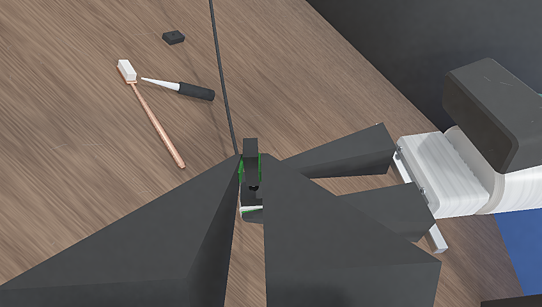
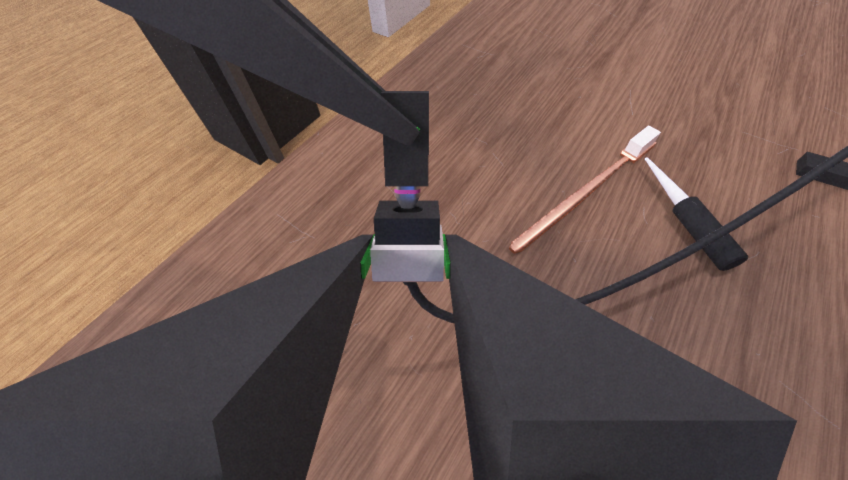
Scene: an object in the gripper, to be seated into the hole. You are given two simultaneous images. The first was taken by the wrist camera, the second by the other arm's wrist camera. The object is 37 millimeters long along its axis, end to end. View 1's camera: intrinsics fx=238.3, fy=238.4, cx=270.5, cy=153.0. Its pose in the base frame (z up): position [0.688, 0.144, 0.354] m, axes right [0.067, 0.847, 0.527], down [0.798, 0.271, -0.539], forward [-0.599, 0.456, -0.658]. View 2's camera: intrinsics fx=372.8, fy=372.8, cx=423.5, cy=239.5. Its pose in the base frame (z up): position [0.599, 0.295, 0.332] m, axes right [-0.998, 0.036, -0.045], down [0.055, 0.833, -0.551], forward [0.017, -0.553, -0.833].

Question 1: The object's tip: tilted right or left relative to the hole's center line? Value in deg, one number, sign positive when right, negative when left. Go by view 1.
0
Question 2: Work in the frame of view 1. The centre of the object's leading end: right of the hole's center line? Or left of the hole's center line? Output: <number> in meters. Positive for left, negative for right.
0.0000
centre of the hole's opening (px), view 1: (253, 184)
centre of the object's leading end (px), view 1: (253, 183)
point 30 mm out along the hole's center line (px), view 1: (251, 156)
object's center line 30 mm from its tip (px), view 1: (251, 155)
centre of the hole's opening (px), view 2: (407, 208)
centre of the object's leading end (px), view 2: (407, 206)
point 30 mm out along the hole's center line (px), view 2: (406, 119)
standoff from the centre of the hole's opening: 0.0007 m
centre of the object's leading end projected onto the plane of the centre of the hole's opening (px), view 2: (407, 208)
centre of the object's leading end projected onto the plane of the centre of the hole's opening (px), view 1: (253, 184)
